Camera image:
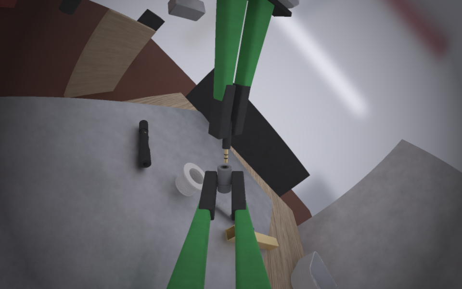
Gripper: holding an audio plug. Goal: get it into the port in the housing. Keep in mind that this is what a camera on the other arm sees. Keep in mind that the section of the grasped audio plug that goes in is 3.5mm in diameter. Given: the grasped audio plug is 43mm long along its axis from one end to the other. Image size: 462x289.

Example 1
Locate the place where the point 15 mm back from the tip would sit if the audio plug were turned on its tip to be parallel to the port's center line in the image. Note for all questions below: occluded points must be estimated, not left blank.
x=226, y=147

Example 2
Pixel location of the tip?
x=225, y=162

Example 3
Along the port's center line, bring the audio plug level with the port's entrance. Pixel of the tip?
x=225, y=164

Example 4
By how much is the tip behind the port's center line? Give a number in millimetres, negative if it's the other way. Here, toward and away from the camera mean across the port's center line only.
6.0

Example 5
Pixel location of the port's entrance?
x=224, y=167

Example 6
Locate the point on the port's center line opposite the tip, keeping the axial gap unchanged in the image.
x=224, y=165

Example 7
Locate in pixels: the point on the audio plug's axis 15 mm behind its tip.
x=226, y=147

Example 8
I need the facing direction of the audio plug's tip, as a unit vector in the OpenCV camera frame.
[-0.05, 0.97, 0.25]

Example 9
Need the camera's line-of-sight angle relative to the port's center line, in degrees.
66
